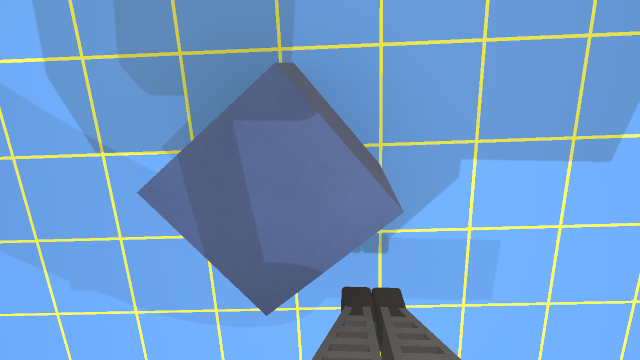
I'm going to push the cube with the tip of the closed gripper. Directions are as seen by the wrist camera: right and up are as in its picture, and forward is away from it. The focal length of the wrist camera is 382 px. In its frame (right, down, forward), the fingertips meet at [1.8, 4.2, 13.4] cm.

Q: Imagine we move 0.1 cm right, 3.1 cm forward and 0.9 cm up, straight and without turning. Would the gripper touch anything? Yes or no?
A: Yes
